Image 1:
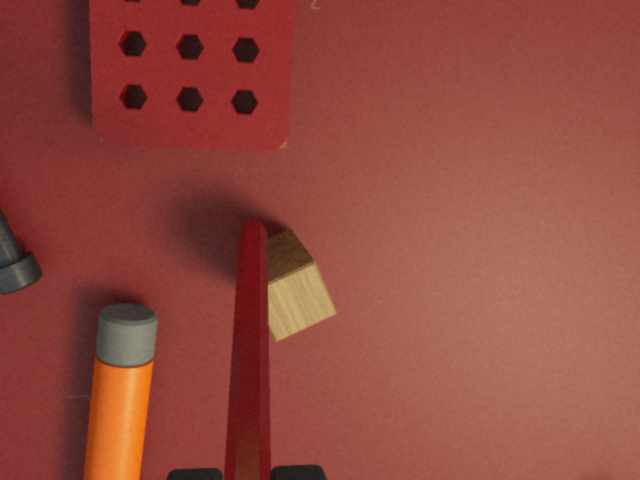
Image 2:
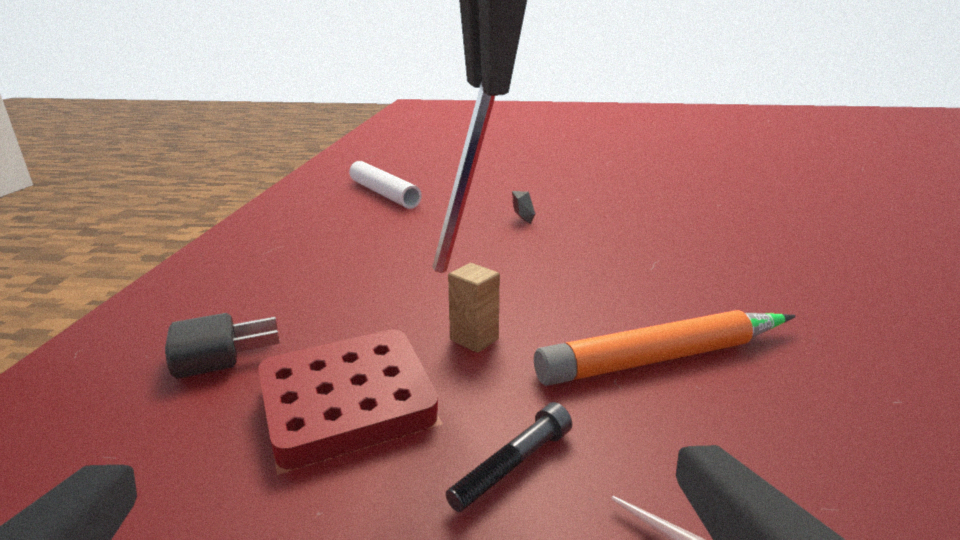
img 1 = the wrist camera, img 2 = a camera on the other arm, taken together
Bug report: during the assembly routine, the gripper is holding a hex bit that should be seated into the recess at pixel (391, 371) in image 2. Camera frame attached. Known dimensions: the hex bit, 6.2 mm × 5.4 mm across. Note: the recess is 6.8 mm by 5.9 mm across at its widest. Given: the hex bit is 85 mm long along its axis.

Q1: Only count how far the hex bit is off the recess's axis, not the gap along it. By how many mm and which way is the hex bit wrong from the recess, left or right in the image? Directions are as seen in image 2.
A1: 19.8 mm right
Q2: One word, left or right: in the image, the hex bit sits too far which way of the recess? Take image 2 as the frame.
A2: right
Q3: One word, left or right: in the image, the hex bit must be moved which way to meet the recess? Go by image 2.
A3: left
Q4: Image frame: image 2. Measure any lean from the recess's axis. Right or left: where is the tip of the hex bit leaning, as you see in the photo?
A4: left
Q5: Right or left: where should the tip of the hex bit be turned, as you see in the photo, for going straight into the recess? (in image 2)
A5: right
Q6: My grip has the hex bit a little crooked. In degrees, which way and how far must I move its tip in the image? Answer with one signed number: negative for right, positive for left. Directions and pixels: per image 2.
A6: -13°
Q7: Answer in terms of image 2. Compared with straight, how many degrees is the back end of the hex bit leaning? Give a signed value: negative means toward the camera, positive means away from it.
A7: +4°
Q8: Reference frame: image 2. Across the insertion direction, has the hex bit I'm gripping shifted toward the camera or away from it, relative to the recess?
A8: It has shifted away from the camera.
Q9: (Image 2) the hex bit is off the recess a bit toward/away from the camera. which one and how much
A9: away, 24.3 mm
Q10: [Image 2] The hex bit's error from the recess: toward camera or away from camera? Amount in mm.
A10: Away from camera, 24.3 mm.
